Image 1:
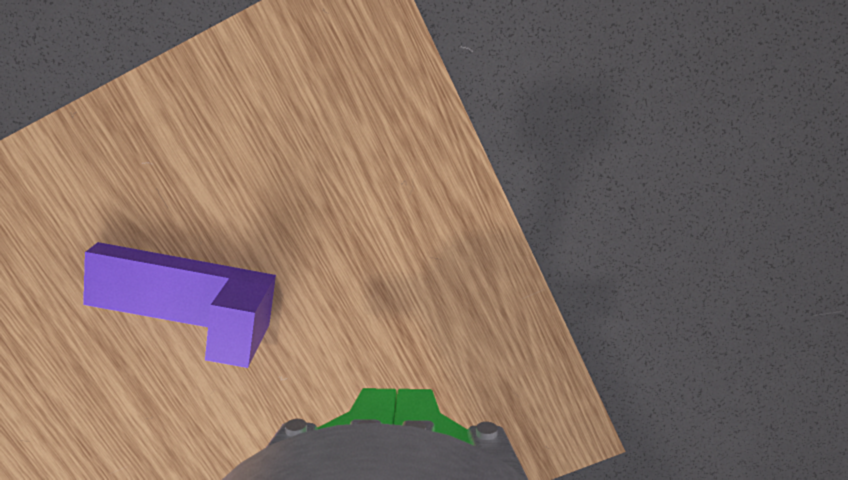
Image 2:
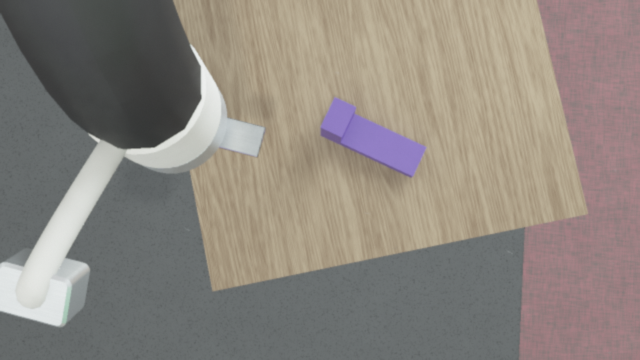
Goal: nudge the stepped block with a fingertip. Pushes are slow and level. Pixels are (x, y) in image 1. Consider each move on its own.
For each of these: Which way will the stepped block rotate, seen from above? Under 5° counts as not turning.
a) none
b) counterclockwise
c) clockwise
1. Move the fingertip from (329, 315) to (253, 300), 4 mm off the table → a
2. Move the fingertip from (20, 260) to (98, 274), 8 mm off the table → a
